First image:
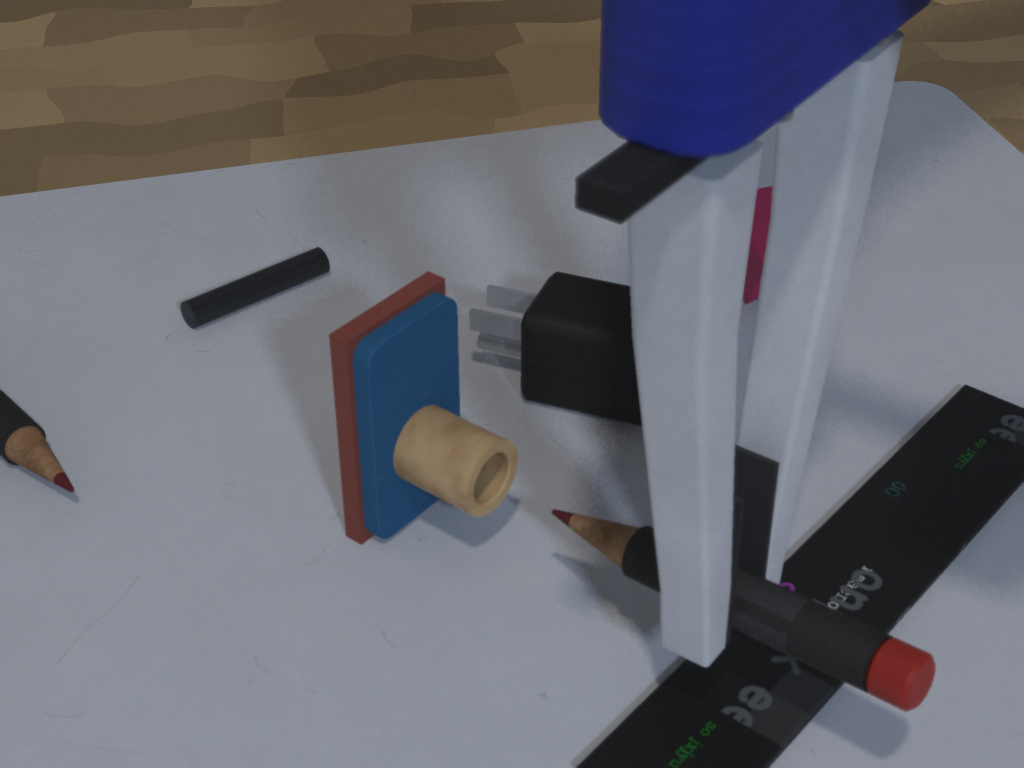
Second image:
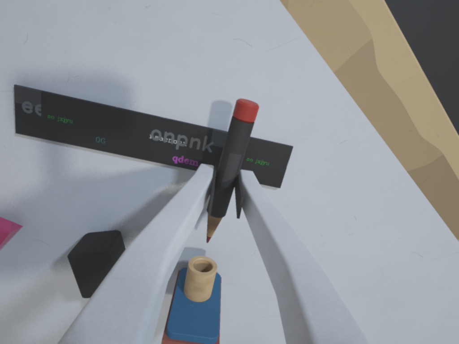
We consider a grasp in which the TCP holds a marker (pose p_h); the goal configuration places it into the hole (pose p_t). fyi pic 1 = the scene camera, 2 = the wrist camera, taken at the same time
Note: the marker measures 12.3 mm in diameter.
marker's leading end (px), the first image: [553, 511]
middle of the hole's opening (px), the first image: [492, 478]
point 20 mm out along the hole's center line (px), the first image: [561, 513]
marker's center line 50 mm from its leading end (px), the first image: [733, 595]
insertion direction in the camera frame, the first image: [-0.79, -0.37, 0.50]
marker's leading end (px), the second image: [207, 242]
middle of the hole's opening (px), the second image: [202, 265]
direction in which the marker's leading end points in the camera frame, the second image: [-0.26, 0.87, 0.43]
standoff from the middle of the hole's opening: 17.7 mm
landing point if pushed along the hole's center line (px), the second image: [202, 264]
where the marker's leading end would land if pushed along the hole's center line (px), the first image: [493, 481]

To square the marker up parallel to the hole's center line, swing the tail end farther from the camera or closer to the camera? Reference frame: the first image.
farther

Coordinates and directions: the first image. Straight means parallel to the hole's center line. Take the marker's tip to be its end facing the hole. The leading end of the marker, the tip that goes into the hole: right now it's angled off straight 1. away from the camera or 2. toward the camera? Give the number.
1
